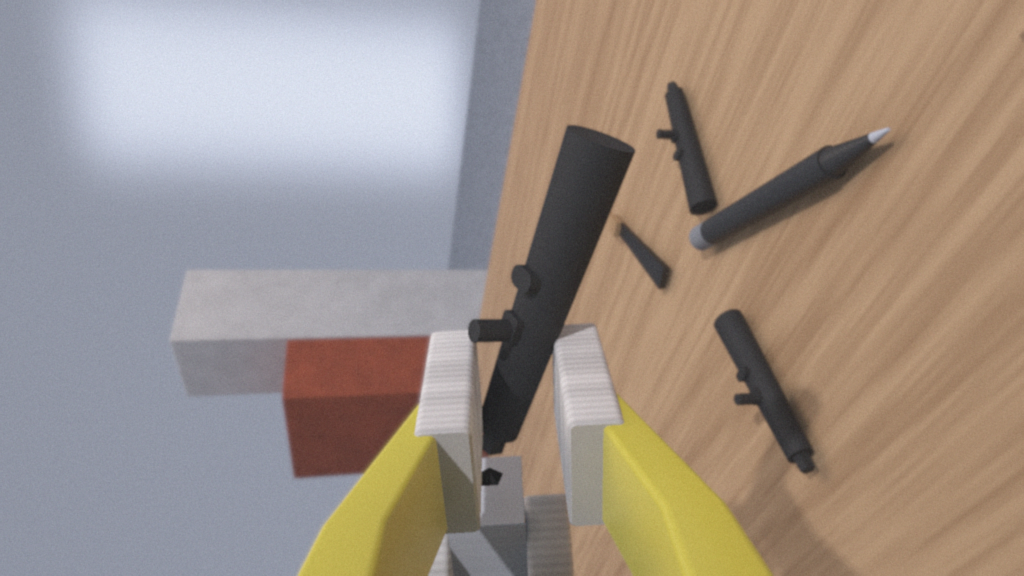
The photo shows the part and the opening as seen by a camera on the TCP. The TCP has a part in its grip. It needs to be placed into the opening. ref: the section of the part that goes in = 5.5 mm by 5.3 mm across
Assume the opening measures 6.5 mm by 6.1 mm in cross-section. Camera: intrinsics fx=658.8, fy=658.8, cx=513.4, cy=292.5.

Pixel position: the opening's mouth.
(489, 477)

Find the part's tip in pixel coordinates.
(490, 448)

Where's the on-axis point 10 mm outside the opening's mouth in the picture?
(486, 442)

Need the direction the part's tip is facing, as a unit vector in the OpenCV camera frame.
[-0.29, 0.87, 0.41]

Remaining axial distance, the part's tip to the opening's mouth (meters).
0.006 m

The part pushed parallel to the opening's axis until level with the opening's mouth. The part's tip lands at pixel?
(492, 468)

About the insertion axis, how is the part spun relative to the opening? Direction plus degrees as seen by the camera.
CCW 28°

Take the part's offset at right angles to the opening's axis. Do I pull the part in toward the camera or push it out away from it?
Pull it in toward the camera, 3 mm.

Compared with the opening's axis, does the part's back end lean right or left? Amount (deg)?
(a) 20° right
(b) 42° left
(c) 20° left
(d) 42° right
a
